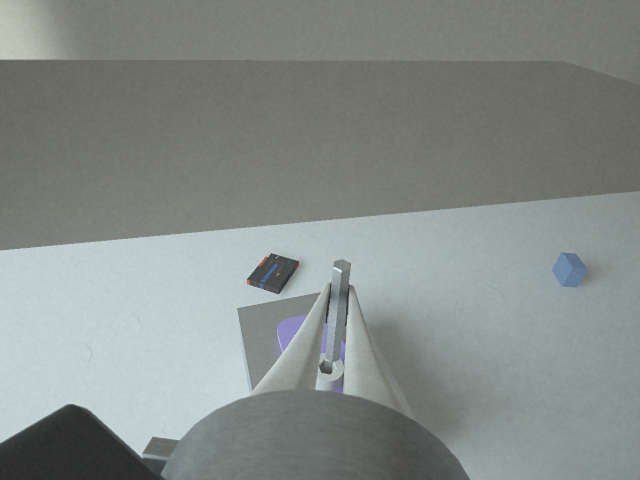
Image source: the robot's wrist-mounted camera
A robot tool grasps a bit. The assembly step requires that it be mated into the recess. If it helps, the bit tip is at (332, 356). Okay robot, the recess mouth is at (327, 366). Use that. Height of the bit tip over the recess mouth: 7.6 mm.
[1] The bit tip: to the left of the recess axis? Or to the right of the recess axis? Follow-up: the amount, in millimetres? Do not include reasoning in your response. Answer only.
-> right, 2 mm
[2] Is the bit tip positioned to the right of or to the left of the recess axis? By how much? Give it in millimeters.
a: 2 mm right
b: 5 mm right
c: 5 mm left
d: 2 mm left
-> a
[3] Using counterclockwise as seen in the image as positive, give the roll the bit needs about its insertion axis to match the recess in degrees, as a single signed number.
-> 23.9
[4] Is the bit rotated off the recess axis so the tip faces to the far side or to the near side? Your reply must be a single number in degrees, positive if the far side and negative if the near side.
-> 1.0
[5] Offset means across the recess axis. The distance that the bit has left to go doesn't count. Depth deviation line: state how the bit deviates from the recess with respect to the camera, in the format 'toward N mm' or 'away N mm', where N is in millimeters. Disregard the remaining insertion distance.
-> away 2 mm
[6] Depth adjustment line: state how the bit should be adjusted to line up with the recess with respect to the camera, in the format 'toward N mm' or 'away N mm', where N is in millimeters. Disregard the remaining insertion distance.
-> toward 2 mm
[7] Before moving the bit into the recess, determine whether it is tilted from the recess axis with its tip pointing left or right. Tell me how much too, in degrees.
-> right, 0.1 degrees
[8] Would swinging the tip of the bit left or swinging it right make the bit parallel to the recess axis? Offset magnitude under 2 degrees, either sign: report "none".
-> none
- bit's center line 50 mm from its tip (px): (338, 296)
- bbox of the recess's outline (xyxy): [319, 360, 335, 373]
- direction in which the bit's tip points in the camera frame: [-0.05, 0.80, 0.60]
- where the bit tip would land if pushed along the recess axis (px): (331, 363)
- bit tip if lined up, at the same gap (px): (328, 358)
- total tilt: 1.0 degrees
